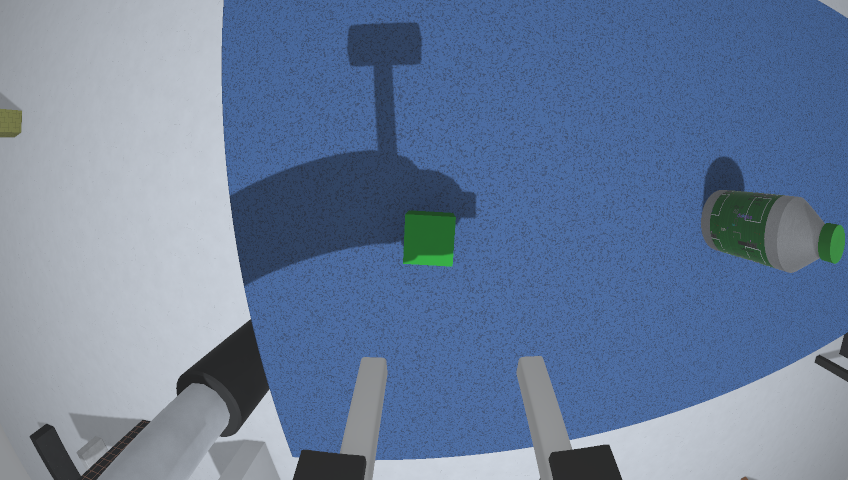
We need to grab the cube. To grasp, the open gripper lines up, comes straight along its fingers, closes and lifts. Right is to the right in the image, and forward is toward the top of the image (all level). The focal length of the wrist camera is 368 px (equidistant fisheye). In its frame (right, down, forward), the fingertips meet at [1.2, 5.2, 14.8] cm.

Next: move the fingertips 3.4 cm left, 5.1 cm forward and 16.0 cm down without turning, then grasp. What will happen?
A finger hits the cube on the way in.

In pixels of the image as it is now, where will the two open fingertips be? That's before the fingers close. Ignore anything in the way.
[369, 211] and [436, 211]

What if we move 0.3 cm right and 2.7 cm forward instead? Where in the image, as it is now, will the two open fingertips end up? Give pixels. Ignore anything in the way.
[393, 303] and [529, 303]

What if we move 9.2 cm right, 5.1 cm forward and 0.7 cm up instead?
[616, 249] and [714, 248]

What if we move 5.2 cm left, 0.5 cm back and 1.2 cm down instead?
[284, 354] and [396, 361]

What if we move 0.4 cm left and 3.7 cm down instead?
[387, 330] and [494, 330]
